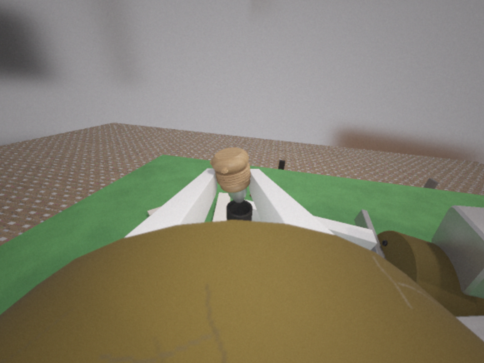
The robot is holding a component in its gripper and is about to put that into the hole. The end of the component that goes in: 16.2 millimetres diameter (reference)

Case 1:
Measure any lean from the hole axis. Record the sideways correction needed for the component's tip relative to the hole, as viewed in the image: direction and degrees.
Left, 12°
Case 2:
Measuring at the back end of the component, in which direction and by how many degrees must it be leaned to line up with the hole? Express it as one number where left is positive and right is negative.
-12°
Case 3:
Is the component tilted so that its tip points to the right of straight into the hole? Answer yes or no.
yes
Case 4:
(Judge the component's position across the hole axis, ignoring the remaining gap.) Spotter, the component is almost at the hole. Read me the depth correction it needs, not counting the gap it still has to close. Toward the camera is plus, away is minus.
+5.1 mm
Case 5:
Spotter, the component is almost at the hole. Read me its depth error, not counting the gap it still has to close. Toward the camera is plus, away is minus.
-5.1 mm
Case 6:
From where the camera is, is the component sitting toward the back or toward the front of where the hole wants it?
back
